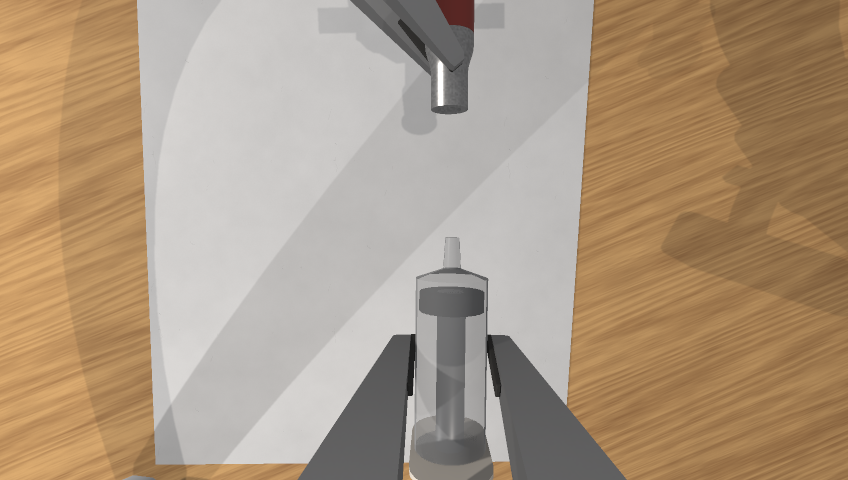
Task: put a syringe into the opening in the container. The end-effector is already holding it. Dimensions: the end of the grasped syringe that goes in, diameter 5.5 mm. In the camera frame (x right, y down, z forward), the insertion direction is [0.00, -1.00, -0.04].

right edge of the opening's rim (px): (461, 109)
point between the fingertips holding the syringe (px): (450, 339)
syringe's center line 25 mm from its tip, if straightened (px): (452, 317)
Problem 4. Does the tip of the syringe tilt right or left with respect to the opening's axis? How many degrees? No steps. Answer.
0.8 degrees right
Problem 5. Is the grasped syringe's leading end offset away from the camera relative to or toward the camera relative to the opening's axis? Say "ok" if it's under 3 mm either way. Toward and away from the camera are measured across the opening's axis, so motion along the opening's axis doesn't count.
away
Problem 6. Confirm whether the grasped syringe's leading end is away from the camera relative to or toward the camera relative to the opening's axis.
away
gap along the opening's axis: 37.9 mm
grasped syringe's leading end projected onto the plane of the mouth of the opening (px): (452, 114)
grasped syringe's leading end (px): (452, 237)
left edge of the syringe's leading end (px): (445, 237)
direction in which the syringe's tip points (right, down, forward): [0.01, -1.00, -0.04]
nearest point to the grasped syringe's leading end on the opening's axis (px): (449, 238)
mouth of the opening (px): (449, 109)
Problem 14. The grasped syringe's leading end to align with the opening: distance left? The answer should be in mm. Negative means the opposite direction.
0.9
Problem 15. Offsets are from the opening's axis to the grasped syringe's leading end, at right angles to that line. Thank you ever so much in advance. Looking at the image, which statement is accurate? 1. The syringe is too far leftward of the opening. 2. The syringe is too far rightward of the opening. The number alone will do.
2
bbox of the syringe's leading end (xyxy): [445, 237, 459, 237]
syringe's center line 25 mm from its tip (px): (451, 316)
